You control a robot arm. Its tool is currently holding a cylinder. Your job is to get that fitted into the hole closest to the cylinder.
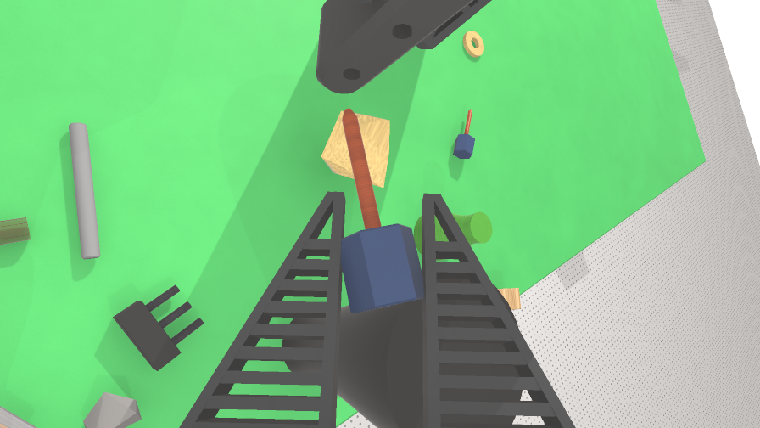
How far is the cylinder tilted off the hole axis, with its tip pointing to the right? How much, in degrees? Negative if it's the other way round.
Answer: -14
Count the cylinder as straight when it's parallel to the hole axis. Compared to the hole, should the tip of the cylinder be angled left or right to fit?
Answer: Right.
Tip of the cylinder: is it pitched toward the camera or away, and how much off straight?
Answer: Toward, 7°
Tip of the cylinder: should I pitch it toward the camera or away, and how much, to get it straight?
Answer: Away, 7°
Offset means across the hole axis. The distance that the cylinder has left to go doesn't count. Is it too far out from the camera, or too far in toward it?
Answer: Too far in toward the camera, 5.7 mm.
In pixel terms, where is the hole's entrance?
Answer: [351, 74]
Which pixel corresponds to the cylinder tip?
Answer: [347, 110]
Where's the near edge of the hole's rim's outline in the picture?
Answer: [352, 68]
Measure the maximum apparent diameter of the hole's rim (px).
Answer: 19 px
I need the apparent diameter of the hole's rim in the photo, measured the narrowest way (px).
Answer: 12 px
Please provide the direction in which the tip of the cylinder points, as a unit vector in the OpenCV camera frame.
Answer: [-0.21, -0.96, 0.20]
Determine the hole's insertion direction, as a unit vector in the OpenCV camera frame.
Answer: [0.02, -0.94, 0.34]
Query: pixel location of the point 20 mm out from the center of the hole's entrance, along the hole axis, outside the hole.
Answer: [348, 137]
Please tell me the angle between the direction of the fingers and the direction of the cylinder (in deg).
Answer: 16 degrees
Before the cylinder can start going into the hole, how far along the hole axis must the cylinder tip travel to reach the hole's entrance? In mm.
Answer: 15.2 mm
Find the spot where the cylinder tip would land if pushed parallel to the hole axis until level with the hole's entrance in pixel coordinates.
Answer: [350, 60]
